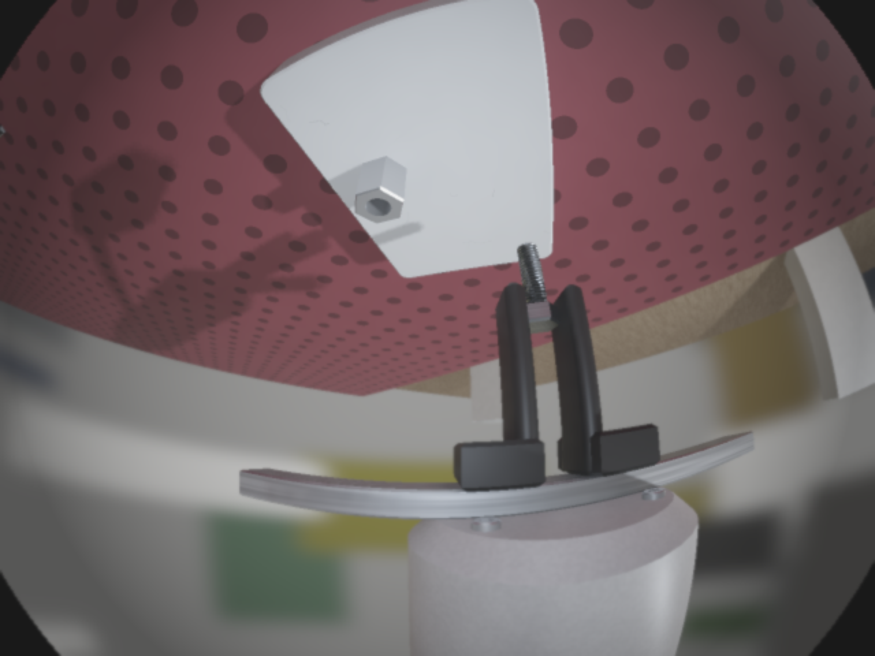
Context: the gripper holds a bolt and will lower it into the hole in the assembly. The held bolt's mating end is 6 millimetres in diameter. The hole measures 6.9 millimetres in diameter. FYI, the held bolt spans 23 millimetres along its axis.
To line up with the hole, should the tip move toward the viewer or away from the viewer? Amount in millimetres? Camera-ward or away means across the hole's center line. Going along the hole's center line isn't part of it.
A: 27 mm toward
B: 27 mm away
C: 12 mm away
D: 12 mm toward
D
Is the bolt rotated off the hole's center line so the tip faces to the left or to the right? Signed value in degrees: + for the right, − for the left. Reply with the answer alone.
0
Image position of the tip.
[526, 248]
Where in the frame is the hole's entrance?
[378, 207]
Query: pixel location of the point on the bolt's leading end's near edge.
[528, 241]
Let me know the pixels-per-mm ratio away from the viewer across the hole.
2.7
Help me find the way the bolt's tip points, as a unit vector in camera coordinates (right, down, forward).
[-0.01, -0.93, 0.38]
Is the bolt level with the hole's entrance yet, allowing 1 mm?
No
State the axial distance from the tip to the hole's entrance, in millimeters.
6 mm
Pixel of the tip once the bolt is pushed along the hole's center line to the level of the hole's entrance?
[523, 230]
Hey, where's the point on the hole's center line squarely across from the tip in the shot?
[375, 226]
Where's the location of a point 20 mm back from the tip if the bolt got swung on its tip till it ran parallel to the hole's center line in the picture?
[537, 314]
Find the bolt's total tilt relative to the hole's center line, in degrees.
0°
